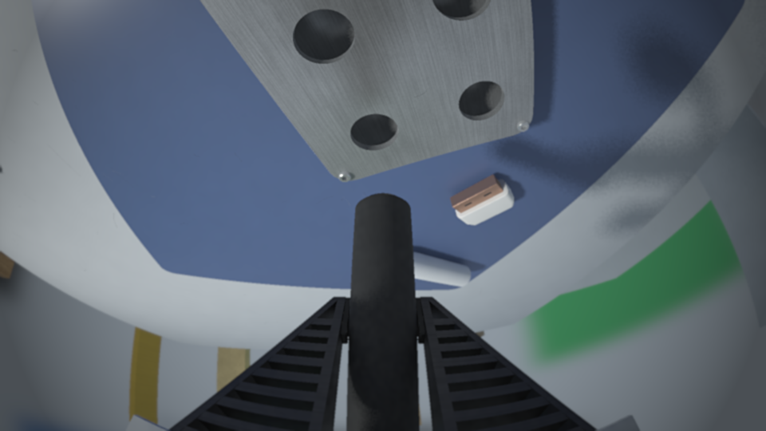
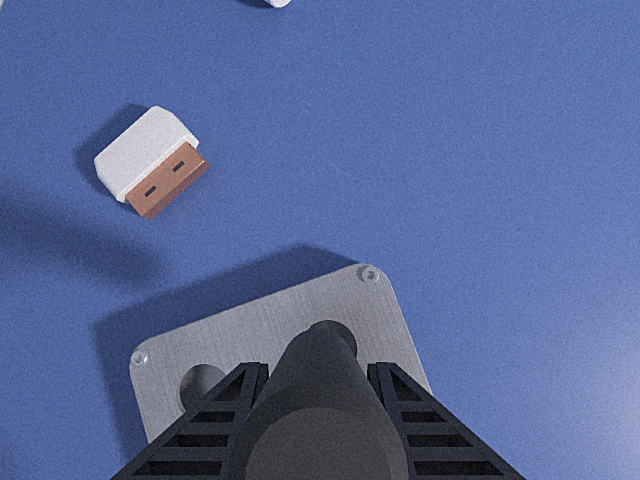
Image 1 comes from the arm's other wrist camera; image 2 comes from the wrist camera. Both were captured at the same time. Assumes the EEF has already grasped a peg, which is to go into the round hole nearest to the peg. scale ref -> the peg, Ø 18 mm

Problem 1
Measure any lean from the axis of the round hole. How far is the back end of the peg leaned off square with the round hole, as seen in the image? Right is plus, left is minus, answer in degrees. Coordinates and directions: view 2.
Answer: 5°

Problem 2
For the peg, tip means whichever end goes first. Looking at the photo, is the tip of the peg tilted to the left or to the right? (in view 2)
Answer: To the left.

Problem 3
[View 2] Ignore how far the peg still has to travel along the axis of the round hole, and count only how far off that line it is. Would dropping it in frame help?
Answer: Yes

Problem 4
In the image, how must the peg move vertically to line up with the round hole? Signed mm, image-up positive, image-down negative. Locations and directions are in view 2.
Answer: -1.0 mm

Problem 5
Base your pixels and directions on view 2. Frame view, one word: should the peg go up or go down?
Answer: down
